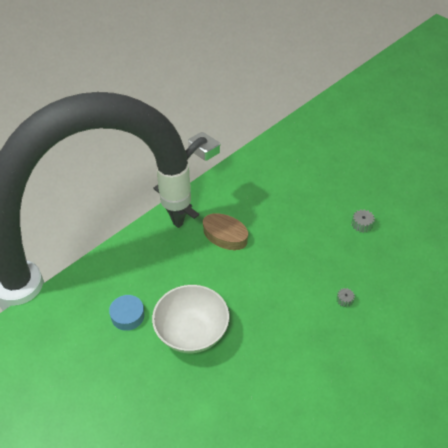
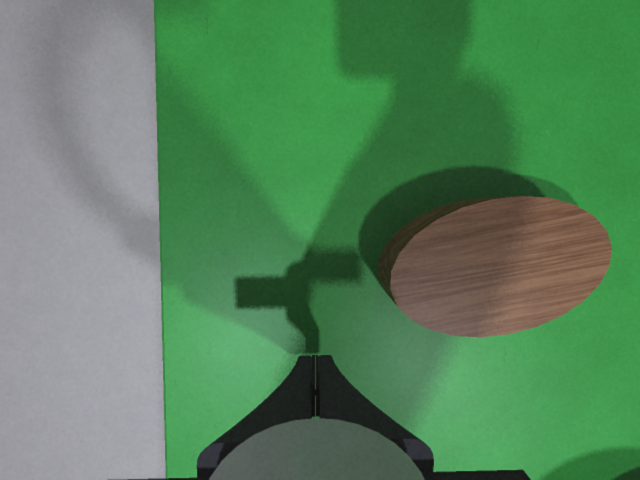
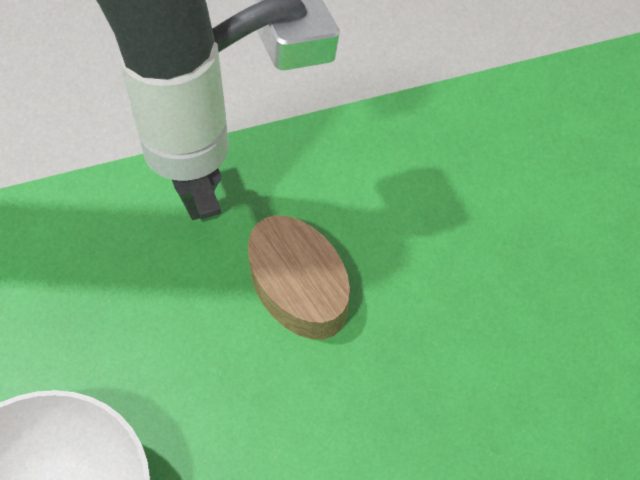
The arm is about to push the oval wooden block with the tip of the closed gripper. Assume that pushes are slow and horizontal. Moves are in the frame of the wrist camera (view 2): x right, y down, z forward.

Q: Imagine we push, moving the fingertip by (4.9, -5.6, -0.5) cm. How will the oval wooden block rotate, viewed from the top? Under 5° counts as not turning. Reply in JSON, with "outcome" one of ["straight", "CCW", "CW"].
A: {"outcome": "CW"}

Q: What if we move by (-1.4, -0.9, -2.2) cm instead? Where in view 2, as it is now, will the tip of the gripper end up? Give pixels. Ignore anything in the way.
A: (279, 368)

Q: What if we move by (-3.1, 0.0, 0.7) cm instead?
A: (252, 362)
